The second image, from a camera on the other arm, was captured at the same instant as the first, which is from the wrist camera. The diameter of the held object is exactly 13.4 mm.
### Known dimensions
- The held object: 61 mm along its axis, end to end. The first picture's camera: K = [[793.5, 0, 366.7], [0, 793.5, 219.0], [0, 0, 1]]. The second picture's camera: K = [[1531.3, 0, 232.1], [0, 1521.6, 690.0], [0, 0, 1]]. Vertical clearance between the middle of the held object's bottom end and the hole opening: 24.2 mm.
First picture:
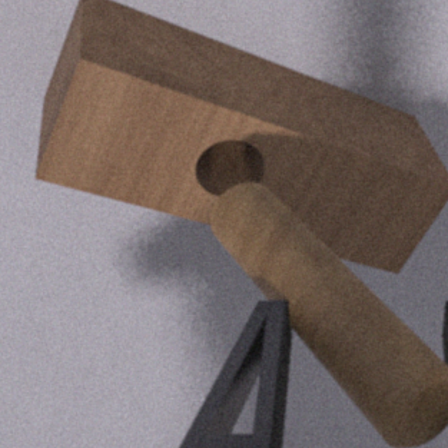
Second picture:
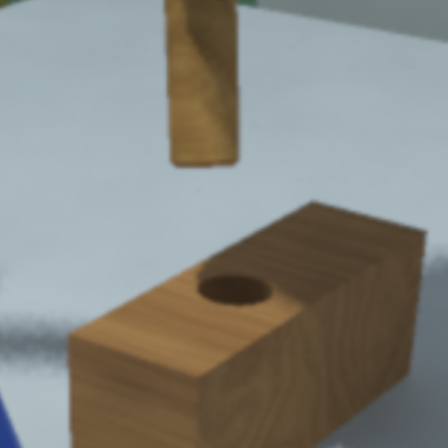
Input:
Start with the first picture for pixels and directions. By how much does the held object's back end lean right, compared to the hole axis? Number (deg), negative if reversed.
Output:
17.7
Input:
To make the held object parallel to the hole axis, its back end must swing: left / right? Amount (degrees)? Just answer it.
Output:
17.7° left
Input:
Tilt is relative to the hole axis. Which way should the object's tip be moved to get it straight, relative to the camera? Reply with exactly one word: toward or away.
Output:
toward
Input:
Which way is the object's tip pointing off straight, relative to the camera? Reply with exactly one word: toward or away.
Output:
away
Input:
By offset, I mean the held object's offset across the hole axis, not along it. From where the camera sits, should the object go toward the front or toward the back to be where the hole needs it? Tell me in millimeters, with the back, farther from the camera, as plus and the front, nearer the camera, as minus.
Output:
+6.7 mm
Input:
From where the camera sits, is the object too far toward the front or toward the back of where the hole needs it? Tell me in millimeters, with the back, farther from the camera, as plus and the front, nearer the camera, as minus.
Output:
-6.7 mm
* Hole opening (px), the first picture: (230, 169)
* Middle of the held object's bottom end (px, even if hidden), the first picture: (240, 211)
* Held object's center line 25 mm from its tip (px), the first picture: (303, 279)
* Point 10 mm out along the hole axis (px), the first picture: (236, 195)
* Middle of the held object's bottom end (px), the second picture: (205, 167)
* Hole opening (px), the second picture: (234, 290)
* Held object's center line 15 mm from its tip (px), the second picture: (202, 82)
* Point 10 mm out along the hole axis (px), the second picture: (237, 241)
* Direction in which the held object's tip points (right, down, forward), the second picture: [0.02, 0.94, 0.34]
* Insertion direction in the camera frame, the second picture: [-0.05, 0.79, 0.61]
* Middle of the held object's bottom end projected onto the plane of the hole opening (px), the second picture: (201, 288)
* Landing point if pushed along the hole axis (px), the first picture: (225, 143)
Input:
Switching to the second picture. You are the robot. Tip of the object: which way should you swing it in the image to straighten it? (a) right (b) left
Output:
b
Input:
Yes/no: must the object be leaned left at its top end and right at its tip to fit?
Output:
no
